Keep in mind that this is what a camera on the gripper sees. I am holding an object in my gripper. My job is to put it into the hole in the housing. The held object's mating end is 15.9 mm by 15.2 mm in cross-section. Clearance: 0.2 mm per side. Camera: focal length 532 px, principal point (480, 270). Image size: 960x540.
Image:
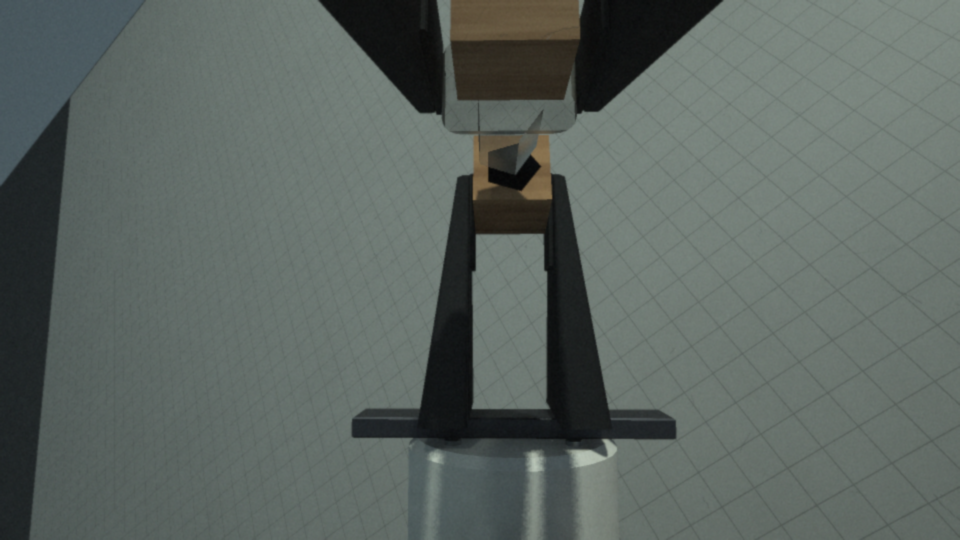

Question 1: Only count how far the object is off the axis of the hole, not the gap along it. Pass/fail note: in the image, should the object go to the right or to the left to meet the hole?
To the right
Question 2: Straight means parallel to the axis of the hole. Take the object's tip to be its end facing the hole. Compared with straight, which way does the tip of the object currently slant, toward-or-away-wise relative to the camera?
Away from the camera
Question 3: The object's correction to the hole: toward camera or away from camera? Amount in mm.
Away from camera, 1 mm.
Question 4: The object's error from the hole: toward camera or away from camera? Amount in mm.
Toward camera, 1 mm.
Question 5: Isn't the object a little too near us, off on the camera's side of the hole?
Yes
